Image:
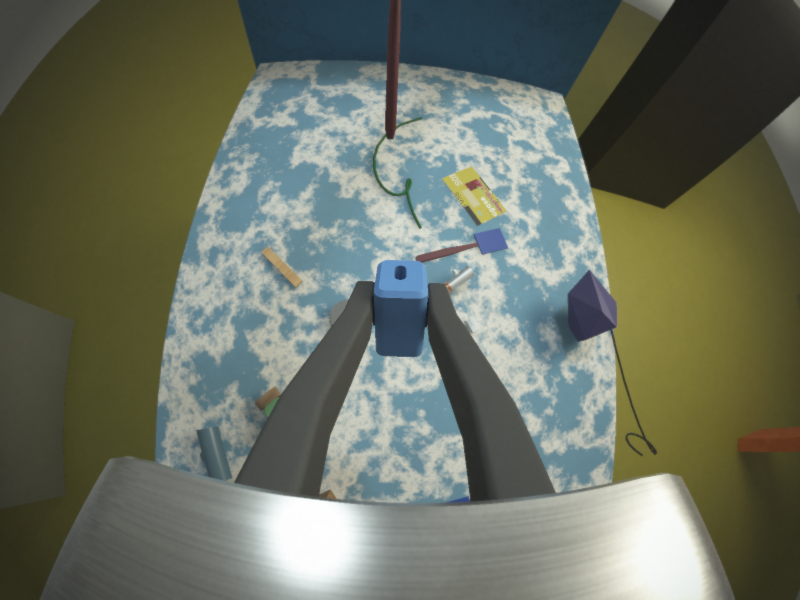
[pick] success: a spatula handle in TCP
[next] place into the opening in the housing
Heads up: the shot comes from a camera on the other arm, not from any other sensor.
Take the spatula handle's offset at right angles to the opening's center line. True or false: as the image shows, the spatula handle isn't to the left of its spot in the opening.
False
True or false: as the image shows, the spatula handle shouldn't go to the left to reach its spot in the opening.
True
